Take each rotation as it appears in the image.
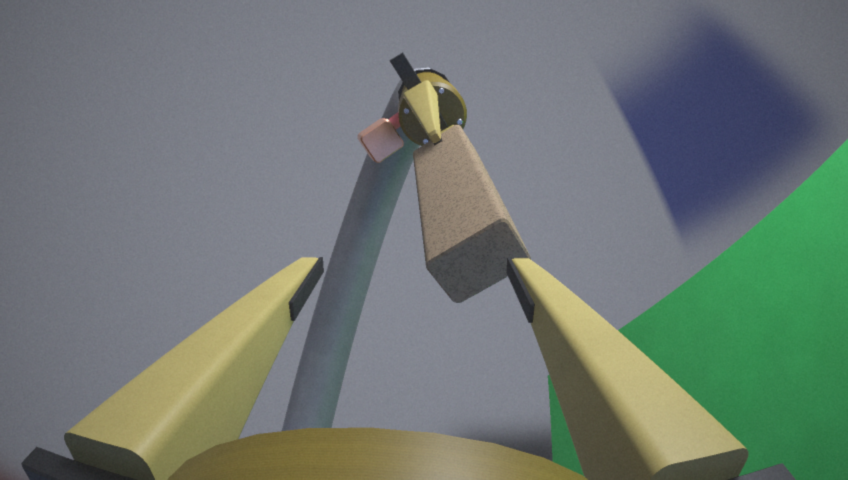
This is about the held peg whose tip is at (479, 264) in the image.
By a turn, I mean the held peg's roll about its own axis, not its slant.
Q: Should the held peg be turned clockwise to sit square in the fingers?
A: yes
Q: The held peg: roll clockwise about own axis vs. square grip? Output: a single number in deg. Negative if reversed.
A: -3
